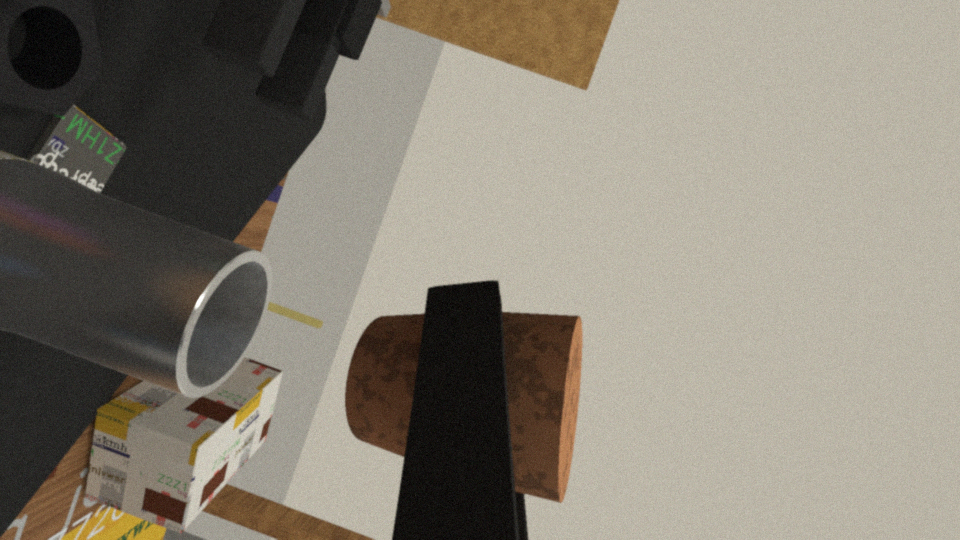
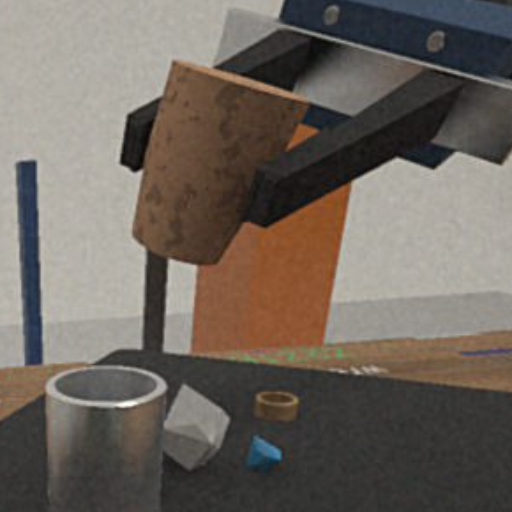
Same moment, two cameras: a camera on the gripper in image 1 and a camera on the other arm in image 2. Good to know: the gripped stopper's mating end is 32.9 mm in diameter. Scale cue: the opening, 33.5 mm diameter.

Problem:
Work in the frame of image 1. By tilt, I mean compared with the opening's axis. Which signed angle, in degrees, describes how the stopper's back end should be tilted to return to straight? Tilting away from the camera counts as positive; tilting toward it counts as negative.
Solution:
+18°
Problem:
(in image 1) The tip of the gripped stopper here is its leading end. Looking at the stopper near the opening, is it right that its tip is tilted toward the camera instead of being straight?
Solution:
No
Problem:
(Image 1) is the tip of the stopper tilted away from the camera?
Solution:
yes
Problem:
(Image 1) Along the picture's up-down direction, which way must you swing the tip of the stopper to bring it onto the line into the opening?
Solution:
Upward
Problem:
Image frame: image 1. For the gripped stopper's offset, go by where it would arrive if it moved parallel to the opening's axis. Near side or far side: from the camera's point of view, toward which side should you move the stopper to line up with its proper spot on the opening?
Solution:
Far side
